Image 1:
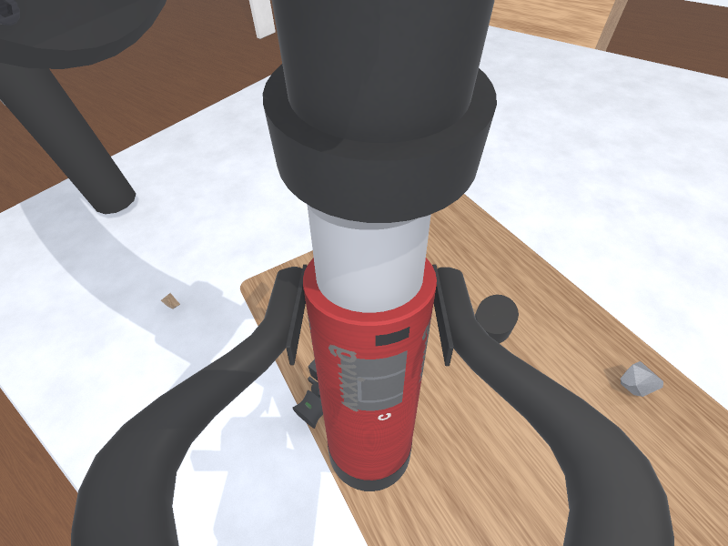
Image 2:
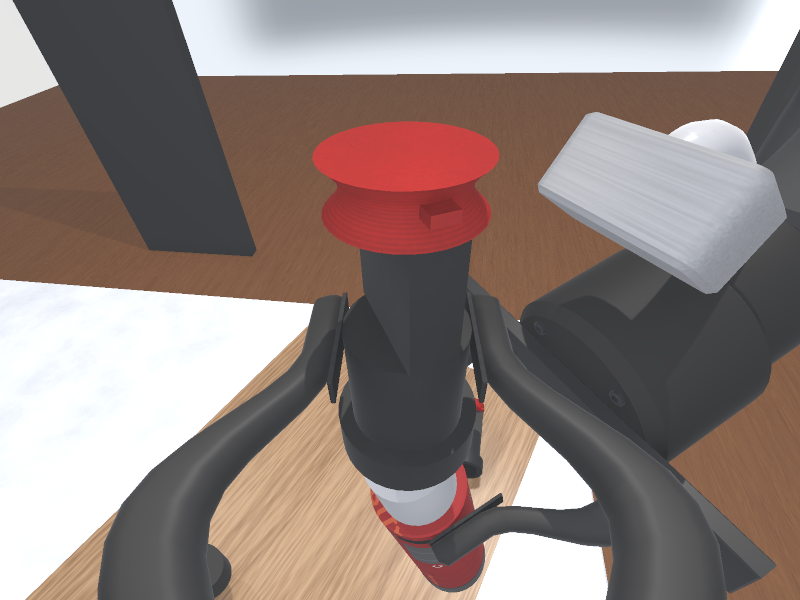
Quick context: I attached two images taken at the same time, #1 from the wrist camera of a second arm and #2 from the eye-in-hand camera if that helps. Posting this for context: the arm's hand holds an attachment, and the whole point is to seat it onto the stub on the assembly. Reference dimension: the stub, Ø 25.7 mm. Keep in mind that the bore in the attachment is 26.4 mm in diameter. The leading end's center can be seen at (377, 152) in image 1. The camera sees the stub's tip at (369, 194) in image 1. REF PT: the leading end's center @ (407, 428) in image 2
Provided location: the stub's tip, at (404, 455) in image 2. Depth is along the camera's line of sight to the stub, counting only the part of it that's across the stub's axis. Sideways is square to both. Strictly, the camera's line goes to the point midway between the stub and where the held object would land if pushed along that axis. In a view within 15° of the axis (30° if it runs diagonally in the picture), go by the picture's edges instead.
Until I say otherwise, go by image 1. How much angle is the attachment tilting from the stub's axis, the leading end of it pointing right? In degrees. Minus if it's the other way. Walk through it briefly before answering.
Leading end at (377, 152)
20 mm back along its center line: (381, 26)
If it were straight, that would be at (378, 17)
The difference has a component of 2.1 px right
At about 7.18 px/mm, that's 2.1 / 7.18 = 0.3 mm
Its rear end leans asin(0.3 / 20) = 1° that way, so its leading end points left
Answer: -1

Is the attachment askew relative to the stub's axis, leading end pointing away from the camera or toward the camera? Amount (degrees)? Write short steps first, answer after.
If it were straight, the attachment would be seen about 67° from end-on
It's seen about 54° from end-on
Its rear end leans 67 - 54 = 13° toward the camera, so its leading end points away from the camera
Answer: Away, 13 degrees

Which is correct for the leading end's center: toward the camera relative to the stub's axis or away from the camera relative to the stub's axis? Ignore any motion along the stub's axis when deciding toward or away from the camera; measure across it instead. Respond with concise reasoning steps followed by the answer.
Image 1: leading end at (377, 152), stub at (369, 194)
Image 2: leading end at (407, 428), stub at (404, 455)
Let g be the gap along the axis, d the offset away from image 1's camera, and s the offset to the right in image 1
s ≈ 1.4 mm
In image 1 it looks 7.4 mm out along the axis: 0.87 g + 0.49 d = 7.4
In image 2 it looks 4.0 mm across the axis (right is positive): -1.0 d - 0.05 s = 4.0
Solving: g = 10.8 mm, d = -4.1 mm
Answer: Toward
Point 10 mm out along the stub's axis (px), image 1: (369, 146)
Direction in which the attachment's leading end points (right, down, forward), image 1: [0.00, 0.59, 0.81]
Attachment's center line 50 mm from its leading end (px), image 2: (406, 285)
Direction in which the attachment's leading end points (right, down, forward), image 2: [0.01, 0.77, 0.64]
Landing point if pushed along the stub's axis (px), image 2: (414, 444)
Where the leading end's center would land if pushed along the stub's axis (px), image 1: (376, 204)

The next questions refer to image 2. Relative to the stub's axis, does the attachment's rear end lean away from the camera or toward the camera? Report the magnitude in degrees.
Away, 2 degrees

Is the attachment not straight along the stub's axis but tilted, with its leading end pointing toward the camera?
Yes

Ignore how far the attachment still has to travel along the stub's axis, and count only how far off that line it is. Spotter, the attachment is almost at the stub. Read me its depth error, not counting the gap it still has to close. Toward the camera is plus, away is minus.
-1.7 mm
